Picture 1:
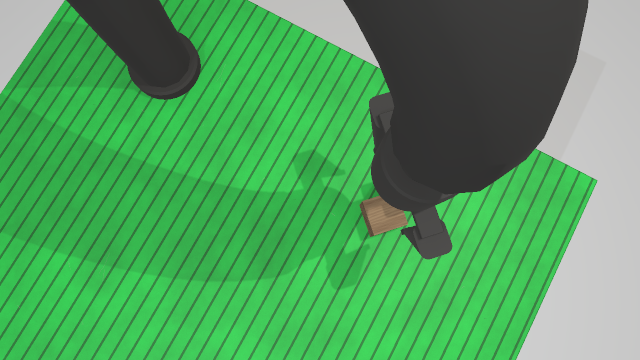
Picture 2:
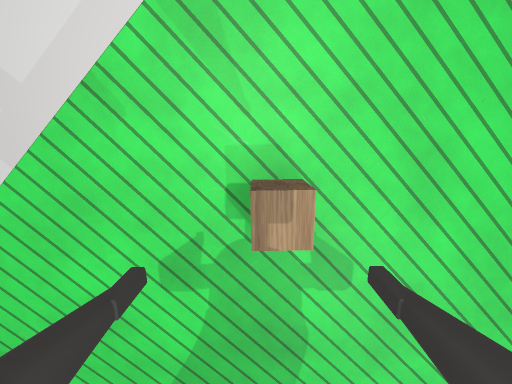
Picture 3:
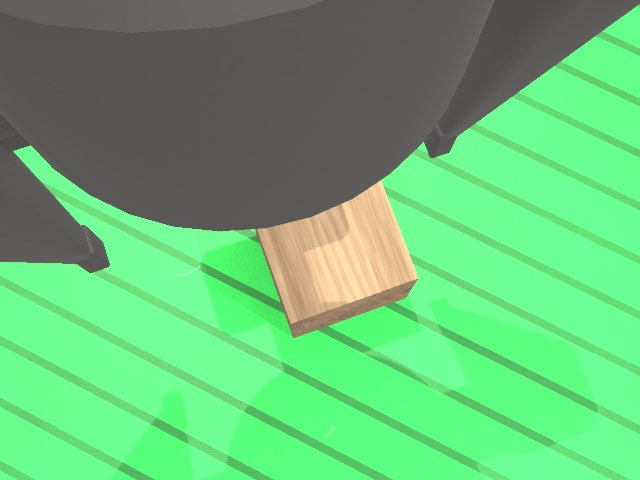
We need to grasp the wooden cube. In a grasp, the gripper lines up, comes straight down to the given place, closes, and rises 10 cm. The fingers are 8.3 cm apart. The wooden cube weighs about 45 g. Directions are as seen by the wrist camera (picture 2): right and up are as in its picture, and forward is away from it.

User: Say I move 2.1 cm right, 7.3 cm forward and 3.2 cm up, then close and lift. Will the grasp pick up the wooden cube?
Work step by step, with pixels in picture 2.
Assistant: Open fingertips: (227, 190) and (343, 189)
Their height above the table: 2.5 cm
Way in: clear.
The fingers overlap it by 1.7 cm from their tips.
Width at the pads: 4.1 cm
Once gripped, the pads press on it head-on.
Weight: about 45 g
Center of mass: (279, 211), 1.8 cm horizontally from the middle of where it's gripped
The pads can hold that.
Answer: Yes

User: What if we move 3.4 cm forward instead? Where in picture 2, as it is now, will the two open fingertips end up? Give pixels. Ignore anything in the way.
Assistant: (179, 250) and (334, 249)

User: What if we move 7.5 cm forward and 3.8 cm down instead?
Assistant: (199, 288) and (313, 287)

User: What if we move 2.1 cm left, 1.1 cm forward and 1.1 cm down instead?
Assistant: (112, 291) and (305, 290)

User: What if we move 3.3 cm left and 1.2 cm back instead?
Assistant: (27, 288) and (285, 287)

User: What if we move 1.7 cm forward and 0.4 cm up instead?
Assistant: (166, 250) and (348, 249)

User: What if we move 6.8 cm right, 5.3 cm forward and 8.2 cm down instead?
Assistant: (298, 373) and (432, 373)

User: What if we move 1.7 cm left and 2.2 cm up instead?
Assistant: (100, 216) and (320, 215)

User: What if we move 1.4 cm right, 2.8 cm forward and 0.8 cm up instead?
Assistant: (203, 236) and (367, 235)
